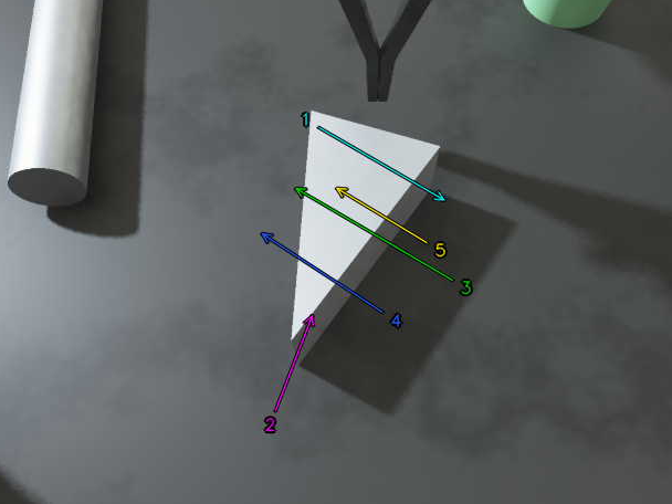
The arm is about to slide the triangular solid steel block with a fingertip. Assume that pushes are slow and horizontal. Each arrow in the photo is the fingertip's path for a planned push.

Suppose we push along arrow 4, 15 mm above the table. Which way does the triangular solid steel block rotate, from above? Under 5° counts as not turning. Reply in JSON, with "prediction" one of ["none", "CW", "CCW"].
{"prediction": "CW"}
